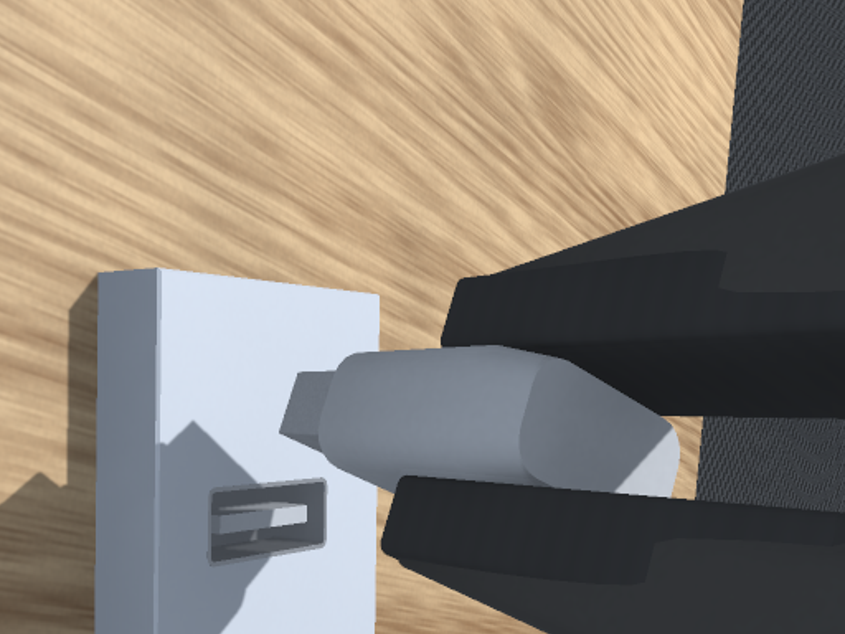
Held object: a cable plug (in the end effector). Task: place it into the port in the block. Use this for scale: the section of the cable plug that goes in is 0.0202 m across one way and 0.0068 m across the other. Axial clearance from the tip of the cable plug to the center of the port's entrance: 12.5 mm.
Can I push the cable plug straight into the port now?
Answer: No. Tilt the cable plug's rear end 17° further from the camera, pivoting on its tip. Twist it 21° anticlockwise, as seen from its rear end. Move the cable plug 10.0 mm toward the bottom of the picture and 2.1 mm further from the camera. Then push it straight in.
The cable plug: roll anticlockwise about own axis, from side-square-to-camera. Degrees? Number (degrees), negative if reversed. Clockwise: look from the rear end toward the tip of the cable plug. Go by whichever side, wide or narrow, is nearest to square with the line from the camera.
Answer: -18
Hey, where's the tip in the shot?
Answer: [358, 436]
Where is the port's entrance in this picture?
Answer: [270, 519]
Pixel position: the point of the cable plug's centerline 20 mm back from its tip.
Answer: [497, 442]
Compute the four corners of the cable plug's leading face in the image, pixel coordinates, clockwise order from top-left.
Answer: [296, 371], [432, 439], [416, 497], [276, 433]
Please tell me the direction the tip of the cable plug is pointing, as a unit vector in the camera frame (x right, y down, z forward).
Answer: [-0.52, 0.00, 0.85]
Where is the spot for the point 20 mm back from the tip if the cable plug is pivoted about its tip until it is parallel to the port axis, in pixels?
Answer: [534, 444]
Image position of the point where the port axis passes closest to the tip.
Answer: [362, 529]
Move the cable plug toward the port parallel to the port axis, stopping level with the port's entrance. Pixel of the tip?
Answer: [266, 432]
